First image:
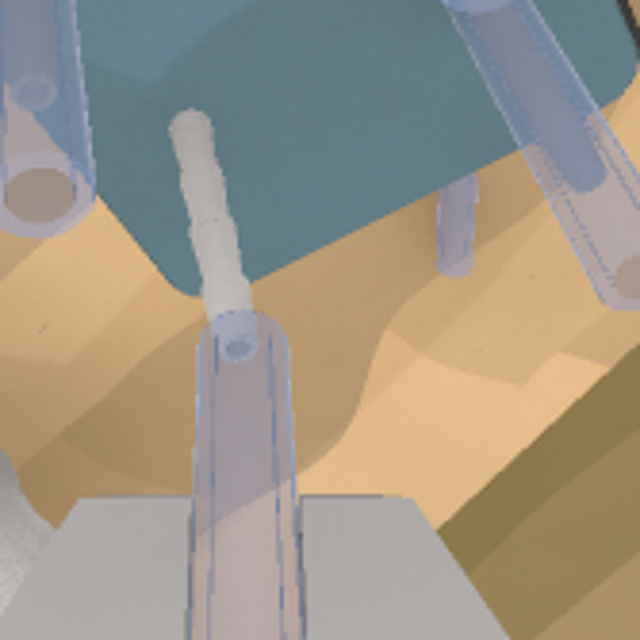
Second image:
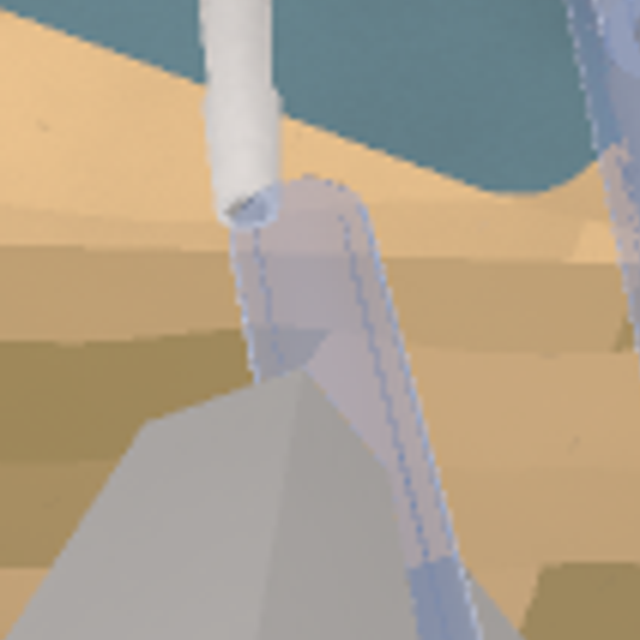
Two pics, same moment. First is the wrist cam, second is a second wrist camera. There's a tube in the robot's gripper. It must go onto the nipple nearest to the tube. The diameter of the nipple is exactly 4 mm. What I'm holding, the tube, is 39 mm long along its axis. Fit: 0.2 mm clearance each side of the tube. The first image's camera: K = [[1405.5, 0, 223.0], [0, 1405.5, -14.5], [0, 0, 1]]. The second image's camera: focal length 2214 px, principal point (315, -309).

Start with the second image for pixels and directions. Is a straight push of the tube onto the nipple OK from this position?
Not yet. Tilt the tube's tail end 5 degrees left and 13 degrees away from the camera, pivoting on its leading end. Shift the tube 2.4 mm left and 1.2 mm away from the camera. Then push it straight on.
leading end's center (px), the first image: (243, 344)
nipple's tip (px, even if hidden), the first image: (238, 349)
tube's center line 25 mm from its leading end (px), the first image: (246, 599)
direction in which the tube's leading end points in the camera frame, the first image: [0.01, -0.37, 0.93]
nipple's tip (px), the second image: (247, 211)
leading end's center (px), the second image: (299, 229)
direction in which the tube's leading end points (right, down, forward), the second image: [-0.16, -0.46, 0.87]
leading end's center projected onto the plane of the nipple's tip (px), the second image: (296, 193)
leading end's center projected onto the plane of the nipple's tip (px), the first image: (238, 324)
